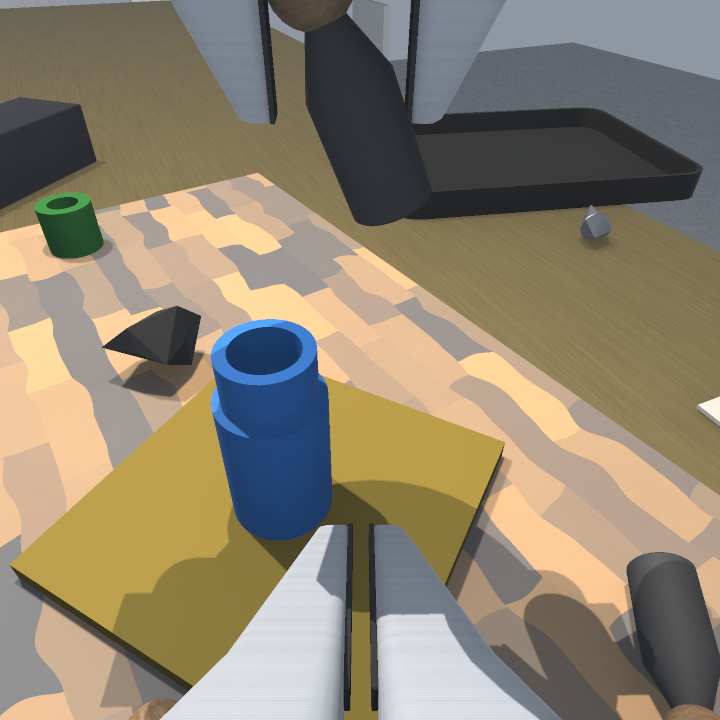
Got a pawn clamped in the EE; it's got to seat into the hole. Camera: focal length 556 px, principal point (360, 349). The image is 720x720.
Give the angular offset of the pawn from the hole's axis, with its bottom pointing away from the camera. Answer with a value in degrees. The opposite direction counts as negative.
-3

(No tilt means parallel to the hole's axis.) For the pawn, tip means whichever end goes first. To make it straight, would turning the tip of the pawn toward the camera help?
No

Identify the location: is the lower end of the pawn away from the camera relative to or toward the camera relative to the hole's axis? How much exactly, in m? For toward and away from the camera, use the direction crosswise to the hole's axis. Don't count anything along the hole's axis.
away, 0.0010 m

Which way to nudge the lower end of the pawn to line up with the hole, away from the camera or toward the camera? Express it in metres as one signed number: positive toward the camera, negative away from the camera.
+0.0010

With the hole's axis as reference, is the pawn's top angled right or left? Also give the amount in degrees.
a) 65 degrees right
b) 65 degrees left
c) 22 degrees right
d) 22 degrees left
d

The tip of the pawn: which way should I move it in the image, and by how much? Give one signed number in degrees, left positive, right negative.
22°

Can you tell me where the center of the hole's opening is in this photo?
(264, 349)

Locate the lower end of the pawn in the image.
(393, 205)

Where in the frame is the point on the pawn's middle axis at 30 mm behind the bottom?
(325, 23)

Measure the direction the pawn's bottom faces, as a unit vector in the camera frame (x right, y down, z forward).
[0.36, 0.74, 0.57]

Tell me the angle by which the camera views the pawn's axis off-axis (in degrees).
67 degrees

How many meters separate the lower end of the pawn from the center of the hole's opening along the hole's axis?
0.0307 m

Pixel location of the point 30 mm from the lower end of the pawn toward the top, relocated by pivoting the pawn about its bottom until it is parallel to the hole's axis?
(402, 7)

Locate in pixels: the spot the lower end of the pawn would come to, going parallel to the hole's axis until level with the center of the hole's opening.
(386, 341)
